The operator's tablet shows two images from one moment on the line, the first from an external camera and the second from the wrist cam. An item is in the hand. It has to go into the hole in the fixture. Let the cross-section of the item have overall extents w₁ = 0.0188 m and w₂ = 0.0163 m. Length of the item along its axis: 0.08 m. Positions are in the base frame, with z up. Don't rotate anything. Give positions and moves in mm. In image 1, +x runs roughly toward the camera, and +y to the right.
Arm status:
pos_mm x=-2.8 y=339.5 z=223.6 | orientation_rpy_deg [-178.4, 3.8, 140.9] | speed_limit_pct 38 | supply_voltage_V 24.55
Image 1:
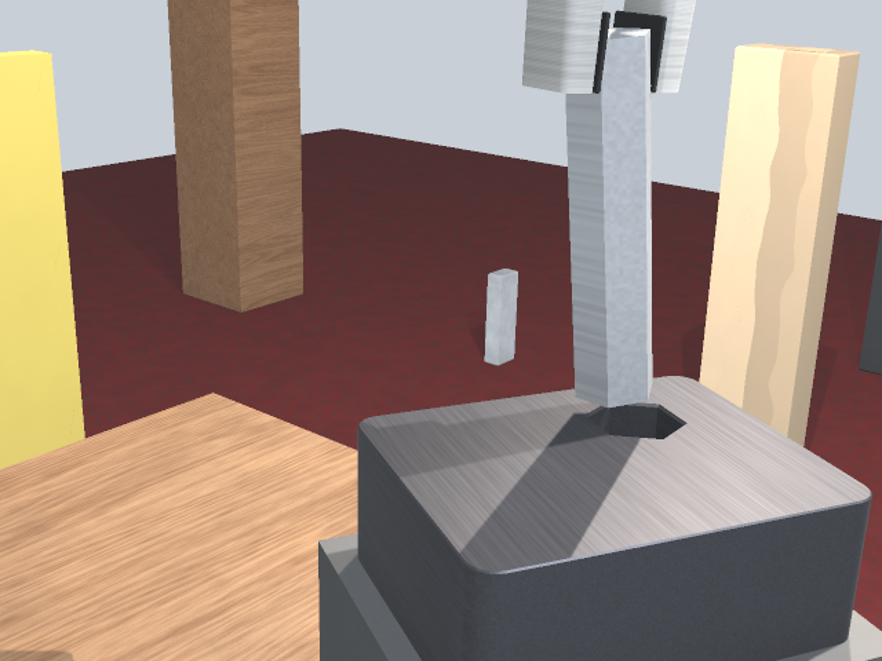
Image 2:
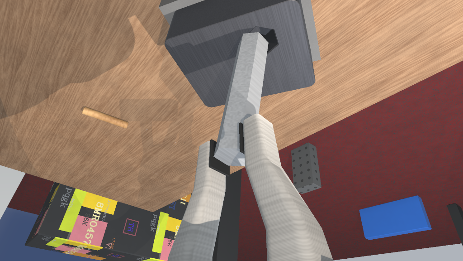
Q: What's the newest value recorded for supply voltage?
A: 24.55 V
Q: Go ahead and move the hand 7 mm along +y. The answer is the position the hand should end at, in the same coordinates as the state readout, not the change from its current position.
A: x=-2.8 y=346.5 z=223.6
